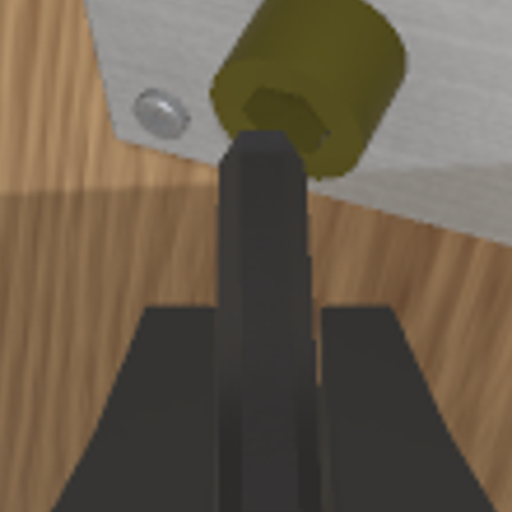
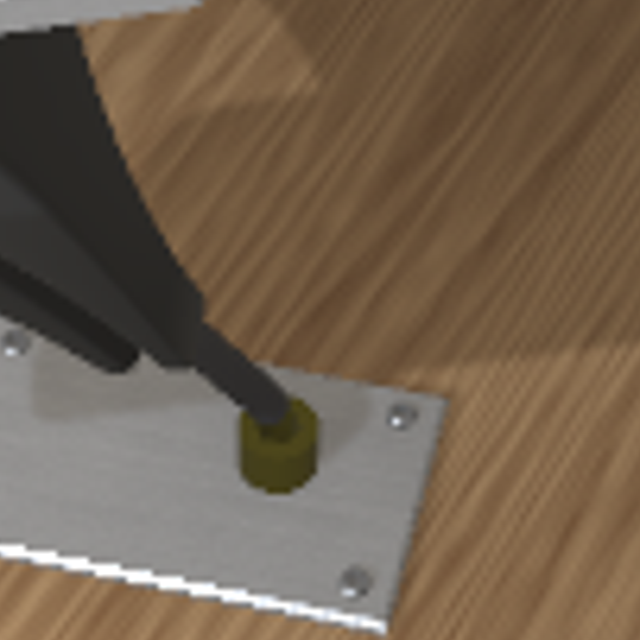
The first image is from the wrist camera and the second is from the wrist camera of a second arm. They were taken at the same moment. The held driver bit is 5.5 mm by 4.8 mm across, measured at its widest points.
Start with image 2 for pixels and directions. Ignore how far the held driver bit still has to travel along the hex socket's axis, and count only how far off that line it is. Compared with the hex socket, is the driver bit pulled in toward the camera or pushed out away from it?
Pulled in

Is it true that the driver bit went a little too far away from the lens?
No

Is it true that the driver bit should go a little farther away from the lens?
Yes

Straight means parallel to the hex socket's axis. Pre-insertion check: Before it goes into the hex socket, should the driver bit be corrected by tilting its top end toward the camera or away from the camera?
Its top end should be tilted 12° away from the camera.

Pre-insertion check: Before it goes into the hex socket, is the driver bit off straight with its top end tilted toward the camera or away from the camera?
Its top end is tilted 12° toward the camera.

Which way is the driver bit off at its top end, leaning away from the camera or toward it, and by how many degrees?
Toward the camera, 12°

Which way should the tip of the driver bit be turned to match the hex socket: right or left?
Left
